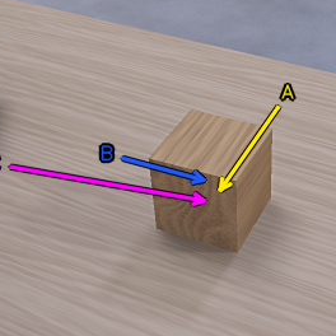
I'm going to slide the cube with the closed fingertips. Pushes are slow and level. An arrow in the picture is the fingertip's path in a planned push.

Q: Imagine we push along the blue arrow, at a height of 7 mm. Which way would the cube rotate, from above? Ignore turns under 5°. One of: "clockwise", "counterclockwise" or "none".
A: clockwise
